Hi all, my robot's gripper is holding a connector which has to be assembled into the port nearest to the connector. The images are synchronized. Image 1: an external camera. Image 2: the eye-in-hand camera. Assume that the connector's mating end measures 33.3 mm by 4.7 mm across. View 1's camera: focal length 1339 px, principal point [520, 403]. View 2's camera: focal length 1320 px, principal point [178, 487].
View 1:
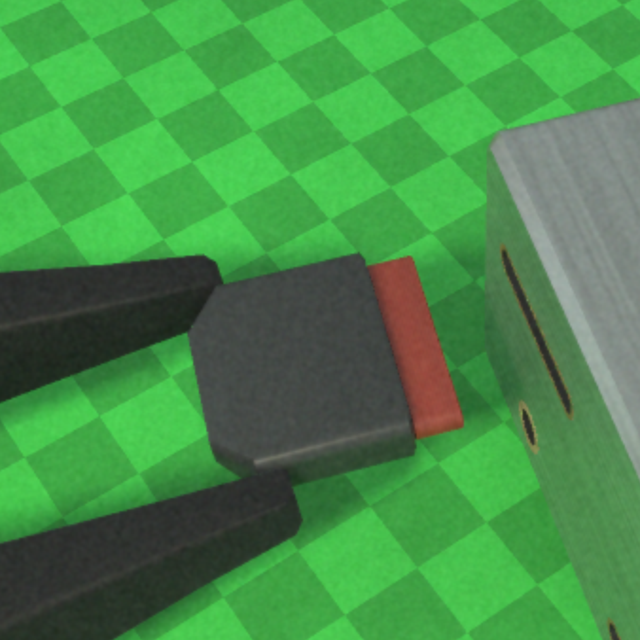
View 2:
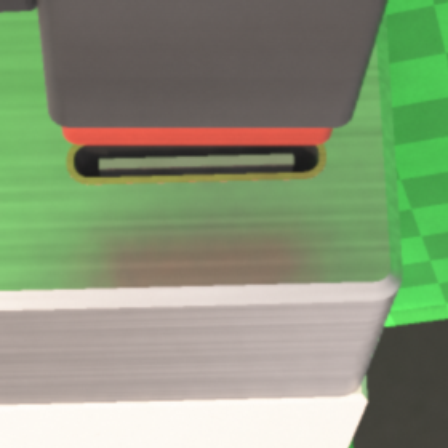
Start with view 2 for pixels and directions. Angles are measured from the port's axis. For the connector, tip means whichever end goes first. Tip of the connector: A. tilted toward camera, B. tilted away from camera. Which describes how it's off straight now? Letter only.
A
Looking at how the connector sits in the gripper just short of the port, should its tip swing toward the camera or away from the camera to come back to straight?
Its tip should swing 2.4° away from the camera.
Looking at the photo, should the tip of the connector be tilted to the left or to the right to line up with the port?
To the right.
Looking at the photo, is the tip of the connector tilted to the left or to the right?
To the left.
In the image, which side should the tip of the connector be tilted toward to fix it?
Right
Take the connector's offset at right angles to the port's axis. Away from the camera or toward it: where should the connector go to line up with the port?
Away from it
